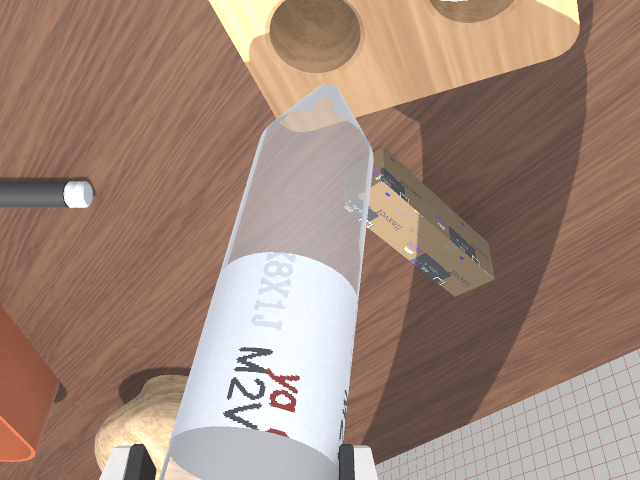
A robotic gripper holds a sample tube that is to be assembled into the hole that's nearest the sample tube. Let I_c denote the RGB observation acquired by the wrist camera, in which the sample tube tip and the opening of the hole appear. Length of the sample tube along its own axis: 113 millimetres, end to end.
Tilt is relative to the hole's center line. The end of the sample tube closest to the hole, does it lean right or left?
It leans right.
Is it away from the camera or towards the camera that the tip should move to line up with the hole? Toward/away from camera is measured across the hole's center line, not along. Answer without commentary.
away
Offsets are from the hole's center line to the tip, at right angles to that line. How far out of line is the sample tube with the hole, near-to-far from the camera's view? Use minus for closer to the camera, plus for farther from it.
-5 mm
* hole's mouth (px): (314, 36)
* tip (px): (328, 94)
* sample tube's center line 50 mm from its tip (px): (293, 267)
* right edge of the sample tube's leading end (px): (341, 96)
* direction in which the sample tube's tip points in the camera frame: [0.13, -0.74, 0.66]
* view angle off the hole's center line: 31 degrees
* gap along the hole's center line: 31 mm
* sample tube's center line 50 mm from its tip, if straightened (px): (319, 269)
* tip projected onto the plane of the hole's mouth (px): (331, 21)
